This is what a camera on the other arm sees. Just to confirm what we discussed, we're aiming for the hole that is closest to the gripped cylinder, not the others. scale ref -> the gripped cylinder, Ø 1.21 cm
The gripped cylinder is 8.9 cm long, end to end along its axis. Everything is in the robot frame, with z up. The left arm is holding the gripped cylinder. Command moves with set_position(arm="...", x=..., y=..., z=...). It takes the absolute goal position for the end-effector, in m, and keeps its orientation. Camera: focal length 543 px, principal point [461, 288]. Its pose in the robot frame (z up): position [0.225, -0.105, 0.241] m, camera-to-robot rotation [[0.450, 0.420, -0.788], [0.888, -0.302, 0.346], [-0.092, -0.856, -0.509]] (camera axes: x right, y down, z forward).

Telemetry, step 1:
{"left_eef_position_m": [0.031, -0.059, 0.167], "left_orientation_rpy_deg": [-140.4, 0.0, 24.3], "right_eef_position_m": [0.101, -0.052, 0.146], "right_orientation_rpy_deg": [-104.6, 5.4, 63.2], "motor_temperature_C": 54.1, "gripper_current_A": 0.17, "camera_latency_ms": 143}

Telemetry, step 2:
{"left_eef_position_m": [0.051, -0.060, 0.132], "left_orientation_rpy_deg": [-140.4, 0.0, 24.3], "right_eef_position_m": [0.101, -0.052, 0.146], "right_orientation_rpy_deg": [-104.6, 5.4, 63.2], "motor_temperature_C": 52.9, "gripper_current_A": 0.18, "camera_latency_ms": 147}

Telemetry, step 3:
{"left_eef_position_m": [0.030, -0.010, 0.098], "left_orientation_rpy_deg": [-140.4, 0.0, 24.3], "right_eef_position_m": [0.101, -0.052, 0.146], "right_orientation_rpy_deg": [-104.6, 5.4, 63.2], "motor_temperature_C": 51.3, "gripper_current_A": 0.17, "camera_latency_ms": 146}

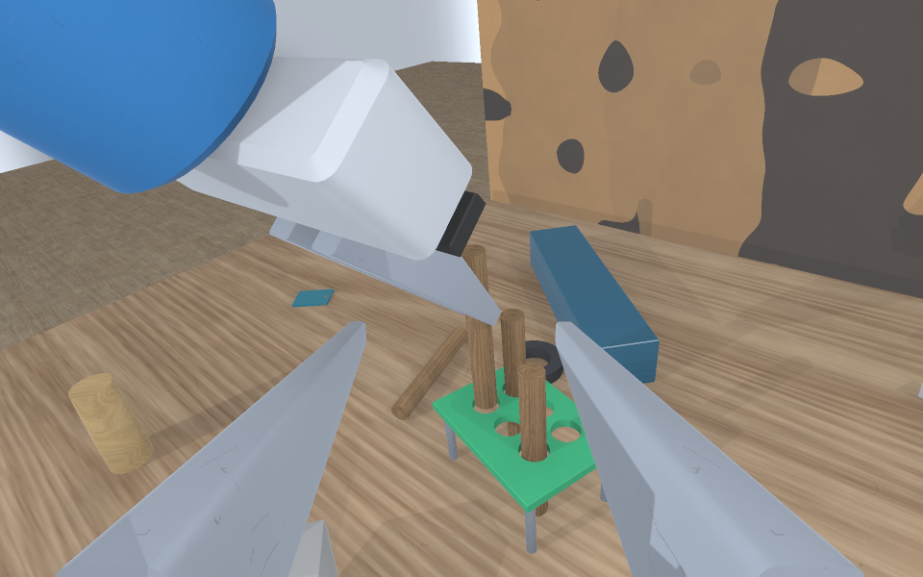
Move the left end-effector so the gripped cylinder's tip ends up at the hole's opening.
set_position(arm="left", x=0.029, y=-0.010, z=0.096)
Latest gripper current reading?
0.17 A
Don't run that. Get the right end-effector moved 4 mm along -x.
set_position(arm="right", x=0.097, y=-0.052, z=0.146)
